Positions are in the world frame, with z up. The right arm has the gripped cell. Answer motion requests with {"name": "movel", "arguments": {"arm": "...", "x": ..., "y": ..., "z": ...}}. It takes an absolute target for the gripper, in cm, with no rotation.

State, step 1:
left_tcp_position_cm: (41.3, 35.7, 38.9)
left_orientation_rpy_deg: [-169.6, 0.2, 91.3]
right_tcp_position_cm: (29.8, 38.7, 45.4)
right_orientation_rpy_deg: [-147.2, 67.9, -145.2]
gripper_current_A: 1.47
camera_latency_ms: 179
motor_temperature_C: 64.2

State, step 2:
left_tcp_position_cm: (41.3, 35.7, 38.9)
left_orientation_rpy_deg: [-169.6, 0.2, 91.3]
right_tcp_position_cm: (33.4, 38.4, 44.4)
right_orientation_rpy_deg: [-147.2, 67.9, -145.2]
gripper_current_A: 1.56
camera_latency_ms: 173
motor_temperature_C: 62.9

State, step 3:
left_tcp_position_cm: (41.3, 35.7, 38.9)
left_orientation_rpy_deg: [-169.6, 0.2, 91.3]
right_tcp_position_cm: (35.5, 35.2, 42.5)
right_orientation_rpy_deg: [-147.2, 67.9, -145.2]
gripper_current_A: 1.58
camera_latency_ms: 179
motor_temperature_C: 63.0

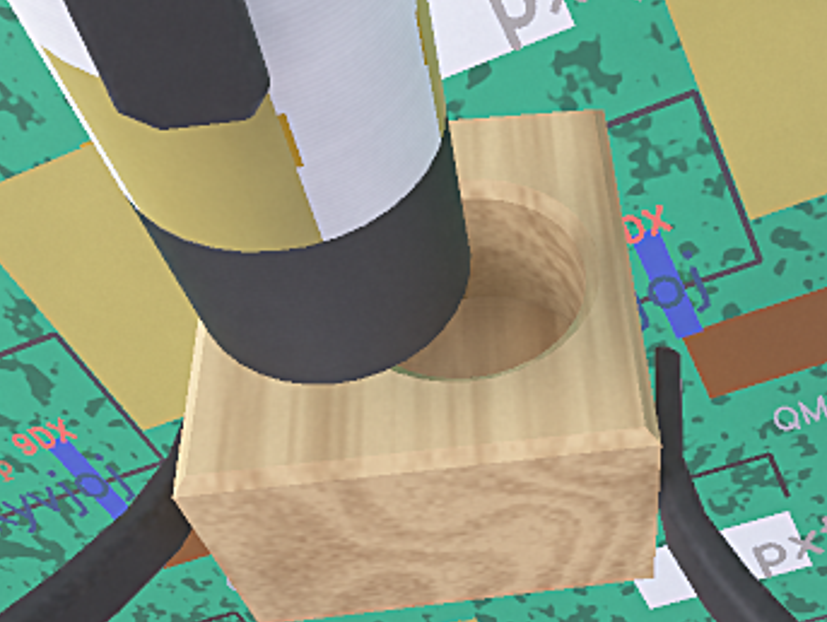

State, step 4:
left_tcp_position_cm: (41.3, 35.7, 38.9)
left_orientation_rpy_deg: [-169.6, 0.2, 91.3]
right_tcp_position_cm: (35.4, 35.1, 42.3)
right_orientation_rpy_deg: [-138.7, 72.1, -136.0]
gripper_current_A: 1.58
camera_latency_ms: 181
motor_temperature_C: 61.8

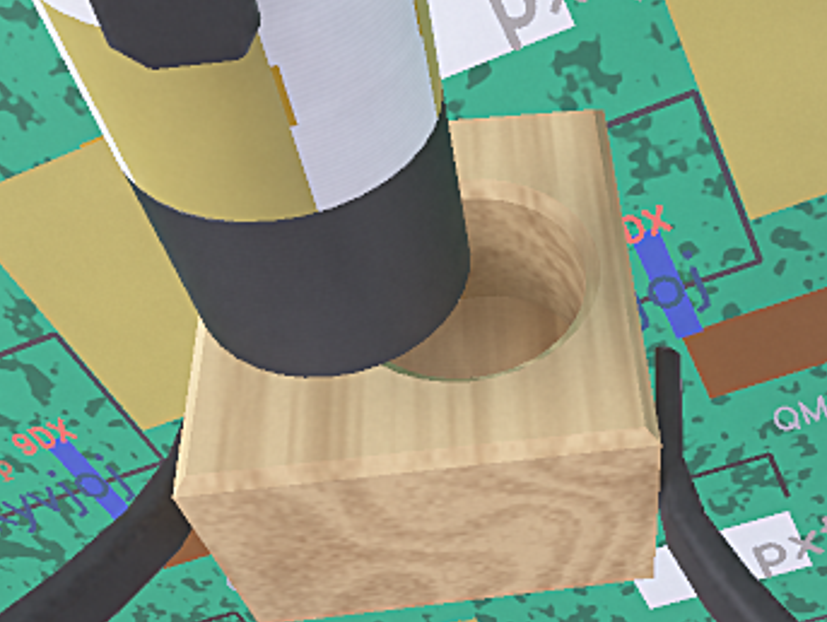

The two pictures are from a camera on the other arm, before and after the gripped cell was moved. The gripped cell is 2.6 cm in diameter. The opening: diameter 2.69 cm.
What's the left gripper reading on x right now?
41.3
